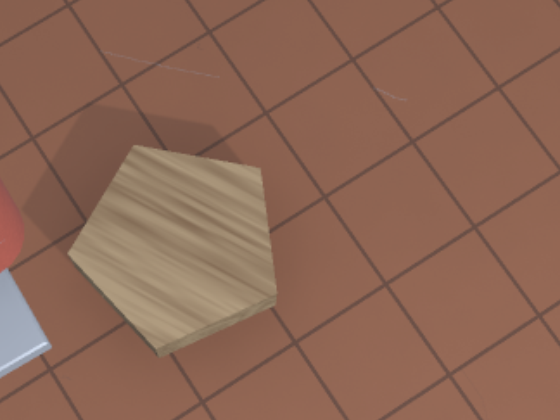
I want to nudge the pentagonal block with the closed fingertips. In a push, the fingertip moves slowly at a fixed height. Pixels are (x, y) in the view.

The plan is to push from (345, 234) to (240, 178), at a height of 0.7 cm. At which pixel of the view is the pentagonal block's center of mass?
(180, 247)

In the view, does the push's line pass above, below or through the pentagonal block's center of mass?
Above it

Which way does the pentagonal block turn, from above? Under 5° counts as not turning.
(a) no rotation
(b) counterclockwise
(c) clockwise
b
